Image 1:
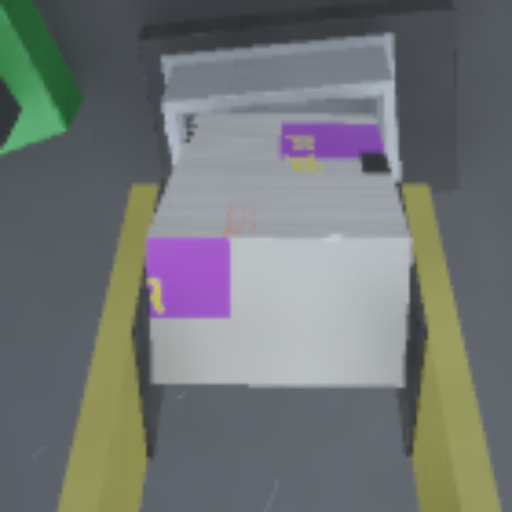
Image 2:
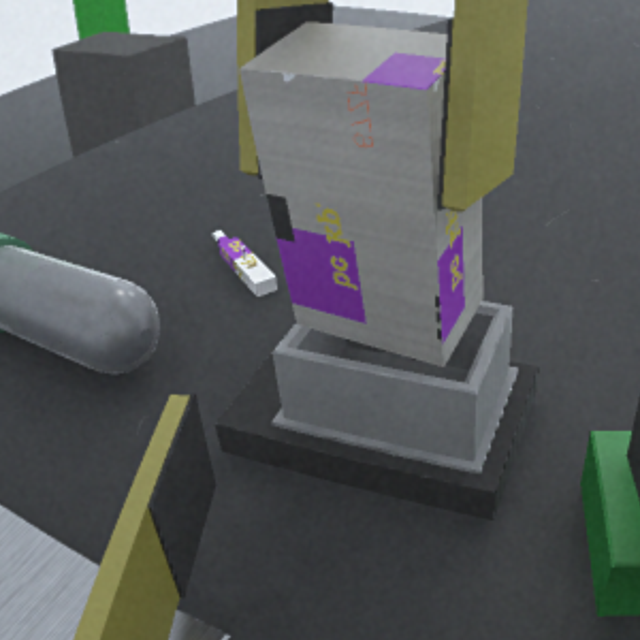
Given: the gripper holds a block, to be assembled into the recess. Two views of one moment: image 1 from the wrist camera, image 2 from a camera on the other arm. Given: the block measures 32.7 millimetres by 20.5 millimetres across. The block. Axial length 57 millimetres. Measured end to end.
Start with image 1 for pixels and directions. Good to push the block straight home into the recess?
No. Tilt the block's tail end 9° farther from the camera, pivoting on its leading end. Roll it 6° counterclockwise, as seen from its tail end. Shift the block 3.0 mm farther from the camera. Then slide it straight in.
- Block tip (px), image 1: (285, 166)
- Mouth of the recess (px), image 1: (285, 165)
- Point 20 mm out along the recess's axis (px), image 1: (286, 220)
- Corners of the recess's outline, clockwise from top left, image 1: (182, 118), (376, 99), (383, 210), (200, 227)
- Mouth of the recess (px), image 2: (396, 327)
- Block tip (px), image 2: (390, 312)
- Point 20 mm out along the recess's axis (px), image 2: (393, 244)
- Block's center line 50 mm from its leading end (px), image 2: (363, 89)
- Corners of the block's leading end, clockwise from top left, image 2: (344, 265), (482, 299), (443, 367), (297, 325)
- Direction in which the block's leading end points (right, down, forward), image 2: [0.06, 0.70, 0.71]
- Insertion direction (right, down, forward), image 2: [0.01, 0.81, 0.59]
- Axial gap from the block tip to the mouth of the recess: 5.8 mm
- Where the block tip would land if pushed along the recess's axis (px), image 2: (391, 335)
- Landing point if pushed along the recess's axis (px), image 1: (284, 151)
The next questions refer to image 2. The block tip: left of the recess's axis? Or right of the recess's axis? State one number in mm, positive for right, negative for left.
-1.2
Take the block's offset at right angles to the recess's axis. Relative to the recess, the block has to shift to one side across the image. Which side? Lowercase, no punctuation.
right
